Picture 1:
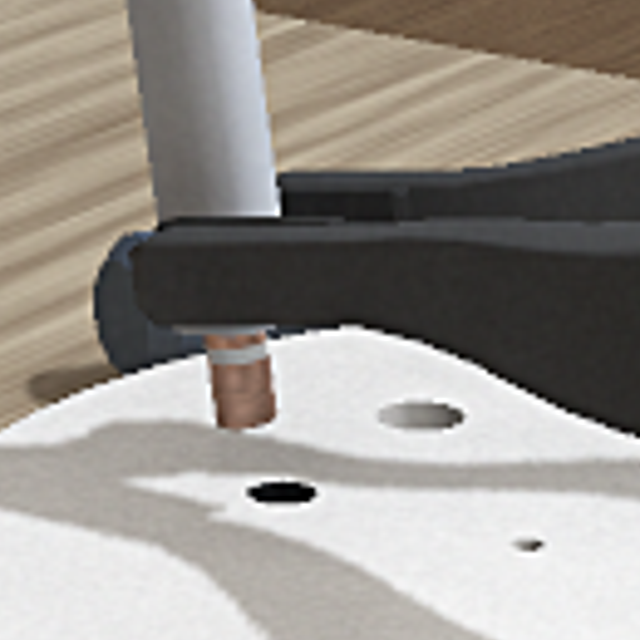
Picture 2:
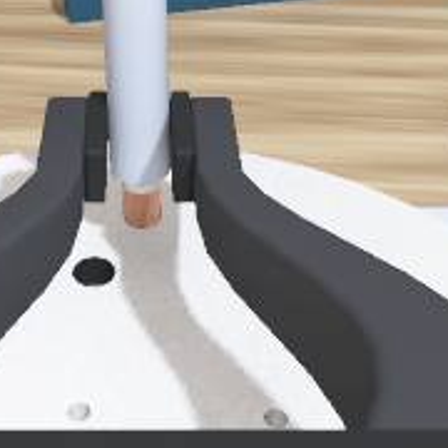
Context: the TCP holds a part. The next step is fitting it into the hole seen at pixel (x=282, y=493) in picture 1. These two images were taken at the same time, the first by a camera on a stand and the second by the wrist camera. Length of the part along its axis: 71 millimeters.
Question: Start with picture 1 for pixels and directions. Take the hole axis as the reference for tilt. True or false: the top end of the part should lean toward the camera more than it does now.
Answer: True
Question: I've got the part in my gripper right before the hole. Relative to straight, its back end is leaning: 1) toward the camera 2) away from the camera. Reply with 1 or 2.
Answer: 2
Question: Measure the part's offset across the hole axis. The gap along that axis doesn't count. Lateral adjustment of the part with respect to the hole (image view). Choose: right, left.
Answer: Right
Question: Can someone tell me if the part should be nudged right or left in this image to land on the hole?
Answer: It should be nudged right.
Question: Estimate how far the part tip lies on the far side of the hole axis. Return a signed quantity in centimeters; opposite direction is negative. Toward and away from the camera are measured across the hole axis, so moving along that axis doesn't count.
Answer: 0.8
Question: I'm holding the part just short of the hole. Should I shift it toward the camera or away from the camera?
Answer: I should shift it toward the camera.
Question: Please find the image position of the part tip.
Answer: [247, 420]
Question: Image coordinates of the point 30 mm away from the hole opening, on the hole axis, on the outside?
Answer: [284, 77]
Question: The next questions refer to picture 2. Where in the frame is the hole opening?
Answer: [93, 271]
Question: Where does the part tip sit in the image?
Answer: [142, 218]
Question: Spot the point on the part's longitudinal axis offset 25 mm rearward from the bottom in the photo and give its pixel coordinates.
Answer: [135, 24]
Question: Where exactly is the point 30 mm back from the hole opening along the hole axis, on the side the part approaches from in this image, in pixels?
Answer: [88, 50]
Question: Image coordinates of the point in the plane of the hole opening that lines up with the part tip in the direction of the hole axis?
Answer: [142, 236]
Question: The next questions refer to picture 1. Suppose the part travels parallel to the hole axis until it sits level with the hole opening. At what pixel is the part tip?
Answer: [247, 455]
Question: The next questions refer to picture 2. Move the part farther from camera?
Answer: No
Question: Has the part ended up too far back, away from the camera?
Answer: Yes
